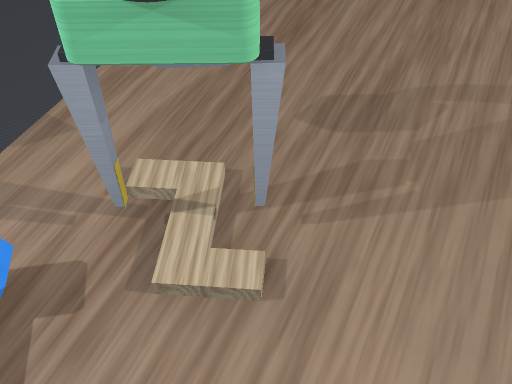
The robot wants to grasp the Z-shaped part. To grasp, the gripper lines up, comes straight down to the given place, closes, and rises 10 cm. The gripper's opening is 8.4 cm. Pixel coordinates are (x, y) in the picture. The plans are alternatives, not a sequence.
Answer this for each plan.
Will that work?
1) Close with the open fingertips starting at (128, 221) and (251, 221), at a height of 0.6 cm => Yes
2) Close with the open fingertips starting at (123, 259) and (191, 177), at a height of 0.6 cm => No
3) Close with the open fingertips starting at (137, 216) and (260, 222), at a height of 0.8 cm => Yes
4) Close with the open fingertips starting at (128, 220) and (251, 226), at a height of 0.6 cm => Yes
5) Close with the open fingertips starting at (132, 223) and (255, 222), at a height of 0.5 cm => Yes
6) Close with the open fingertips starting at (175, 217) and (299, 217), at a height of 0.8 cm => No
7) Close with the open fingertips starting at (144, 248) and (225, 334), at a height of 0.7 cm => No
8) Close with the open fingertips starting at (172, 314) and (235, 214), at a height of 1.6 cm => No
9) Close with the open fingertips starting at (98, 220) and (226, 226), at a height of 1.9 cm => No
